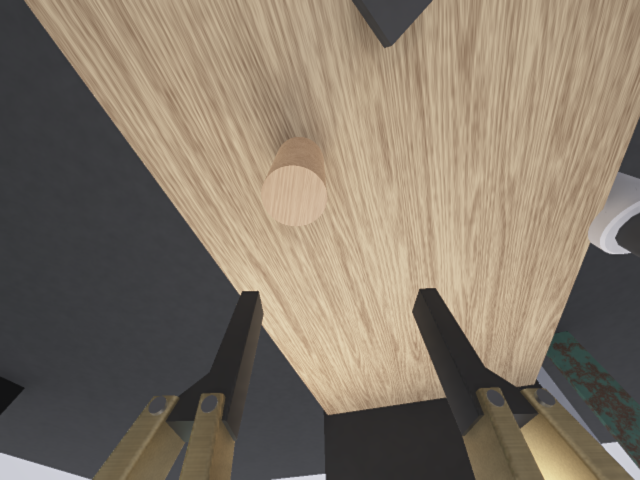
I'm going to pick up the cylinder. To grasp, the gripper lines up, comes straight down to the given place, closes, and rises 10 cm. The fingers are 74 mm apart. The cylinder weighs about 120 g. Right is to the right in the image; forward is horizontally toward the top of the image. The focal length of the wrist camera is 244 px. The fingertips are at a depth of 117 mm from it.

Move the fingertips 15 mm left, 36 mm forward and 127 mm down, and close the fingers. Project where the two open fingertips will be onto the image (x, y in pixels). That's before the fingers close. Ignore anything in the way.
(265, 153) and (354, 152)

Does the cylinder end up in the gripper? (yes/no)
no

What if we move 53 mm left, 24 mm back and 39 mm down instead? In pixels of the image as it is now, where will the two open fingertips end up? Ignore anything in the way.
(197, 282) and (308, 280)

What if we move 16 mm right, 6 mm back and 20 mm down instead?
(298, 281) and (429, 279)

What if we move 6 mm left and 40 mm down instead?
(263, 253) and (384, 251)

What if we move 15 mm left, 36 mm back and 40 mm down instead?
(257, 293) and (363, 291)
